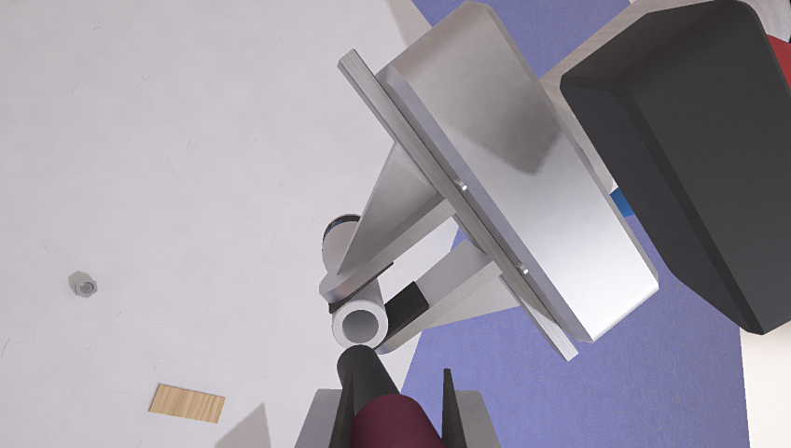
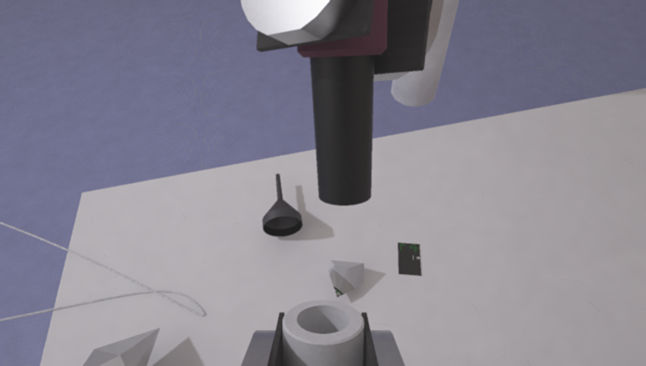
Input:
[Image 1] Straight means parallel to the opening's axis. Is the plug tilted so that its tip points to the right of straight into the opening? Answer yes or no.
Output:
no
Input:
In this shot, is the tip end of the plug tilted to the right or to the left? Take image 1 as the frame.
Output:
It's tilted to the left.
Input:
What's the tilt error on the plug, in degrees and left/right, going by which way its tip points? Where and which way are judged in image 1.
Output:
10° left
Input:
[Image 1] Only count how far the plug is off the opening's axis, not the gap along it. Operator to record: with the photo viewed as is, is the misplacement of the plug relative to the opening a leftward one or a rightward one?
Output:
Leftward
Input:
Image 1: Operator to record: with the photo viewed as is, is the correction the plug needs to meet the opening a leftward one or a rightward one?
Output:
Rightward
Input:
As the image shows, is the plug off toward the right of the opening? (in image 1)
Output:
No
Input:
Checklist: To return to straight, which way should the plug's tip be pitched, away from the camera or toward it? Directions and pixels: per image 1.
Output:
The tip should be pitched 3° toward the camera.
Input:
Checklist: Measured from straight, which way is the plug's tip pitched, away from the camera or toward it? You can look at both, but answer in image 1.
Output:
The tip is pitched 3° away from the camera.
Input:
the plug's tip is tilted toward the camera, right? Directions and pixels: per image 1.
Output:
no
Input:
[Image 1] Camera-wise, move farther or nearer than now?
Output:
Farther
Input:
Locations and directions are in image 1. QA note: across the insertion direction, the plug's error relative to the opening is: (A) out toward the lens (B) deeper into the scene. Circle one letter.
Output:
A
